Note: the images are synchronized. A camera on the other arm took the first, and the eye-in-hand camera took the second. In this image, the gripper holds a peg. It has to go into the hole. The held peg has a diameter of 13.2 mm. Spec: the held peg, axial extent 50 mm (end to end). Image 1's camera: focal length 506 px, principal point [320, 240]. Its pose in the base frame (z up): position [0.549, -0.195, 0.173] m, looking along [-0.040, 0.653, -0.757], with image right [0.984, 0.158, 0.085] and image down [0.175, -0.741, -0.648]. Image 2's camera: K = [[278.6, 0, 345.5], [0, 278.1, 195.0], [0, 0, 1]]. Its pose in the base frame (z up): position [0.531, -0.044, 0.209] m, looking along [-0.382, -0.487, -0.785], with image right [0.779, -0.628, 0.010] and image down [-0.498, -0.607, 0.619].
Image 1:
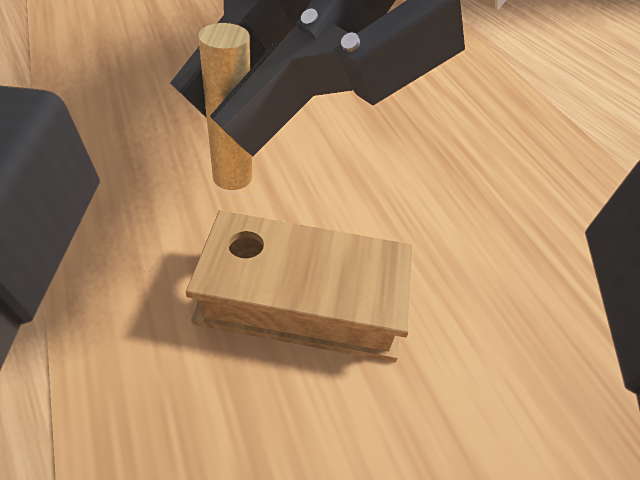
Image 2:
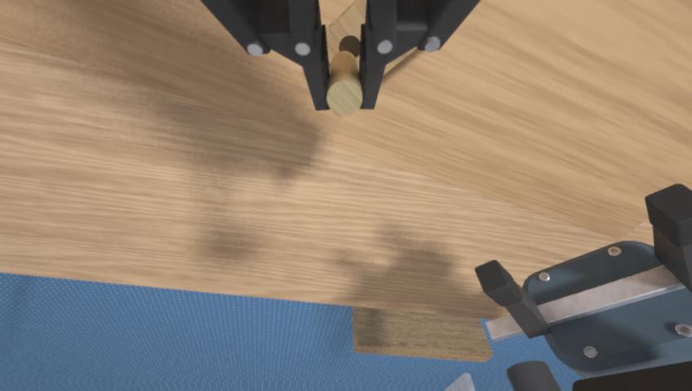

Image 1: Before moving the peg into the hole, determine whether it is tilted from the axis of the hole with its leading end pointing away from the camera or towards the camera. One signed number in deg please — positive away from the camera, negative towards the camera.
0
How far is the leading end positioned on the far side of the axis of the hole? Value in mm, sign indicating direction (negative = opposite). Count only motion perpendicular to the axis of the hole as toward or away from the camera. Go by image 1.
2.3
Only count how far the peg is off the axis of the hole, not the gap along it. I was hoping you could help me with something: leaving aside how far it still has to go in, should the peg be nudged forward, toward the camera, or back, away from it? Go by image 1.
forward
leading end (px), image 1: [232, 176]
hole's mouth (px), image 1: [246, 244]
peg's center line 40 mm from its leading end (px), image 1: [226, 68]
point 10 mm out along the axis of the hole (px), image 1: [245, 227]
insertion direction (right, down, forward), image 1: [-0.08, 0.65, 0.76]
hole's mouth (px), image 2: [350, 48]
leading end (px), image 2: [344, 65]
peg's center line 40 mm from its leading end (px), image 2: [344, 90]
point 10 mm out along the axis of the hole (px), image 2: [350, 51]
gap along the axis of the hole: 33.2 mm
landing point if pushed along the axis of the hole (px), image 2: [343, 51]
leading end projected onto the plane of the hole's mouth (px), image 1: [236, 240]
